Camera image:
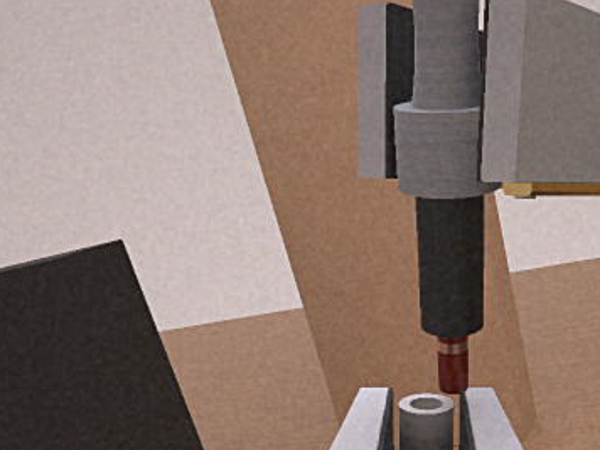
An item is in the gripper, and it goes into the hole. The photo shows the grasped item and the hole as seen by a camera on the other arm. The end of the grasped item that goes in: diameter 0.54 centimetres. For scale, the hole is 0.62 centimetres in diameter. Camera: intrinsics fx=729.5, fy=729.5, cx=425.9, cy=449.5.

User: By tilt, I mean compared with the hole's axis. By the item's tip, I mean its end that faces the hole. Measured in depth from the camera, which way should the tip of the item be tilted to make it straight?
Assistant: Toward the camera
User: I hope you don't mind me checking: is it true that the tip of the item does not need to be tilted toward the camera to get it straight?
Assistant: No
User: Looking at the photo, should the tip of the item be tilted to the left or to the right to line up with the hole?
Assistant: To the left.
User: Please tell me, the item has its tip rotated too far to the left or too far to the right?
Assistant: Too far to the right.
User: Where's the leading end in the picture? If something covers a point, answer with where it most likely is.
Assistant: (453, 388)
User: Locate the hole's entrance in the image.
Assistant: (426, 403)
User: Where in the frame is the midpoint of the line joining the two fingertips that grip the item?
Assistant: (433, 91)
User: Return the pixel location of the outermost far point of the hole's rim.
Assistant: (426, 397)
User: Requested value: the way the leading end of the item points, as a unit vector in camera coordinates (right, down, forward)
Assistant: [0.04, 0.85, 0.53]
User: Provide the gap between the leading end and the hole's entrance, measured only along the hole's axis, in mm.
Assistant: 2.7 mm
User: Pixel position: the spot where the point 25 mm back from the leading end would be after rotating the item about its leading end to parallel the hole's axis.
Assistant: (455, 245)
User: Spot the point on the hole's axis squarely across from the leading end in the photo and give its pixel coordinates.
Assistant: (426, 389)
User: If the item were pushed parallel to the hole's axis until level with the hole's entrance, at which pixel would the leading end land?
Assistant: (453, 402)
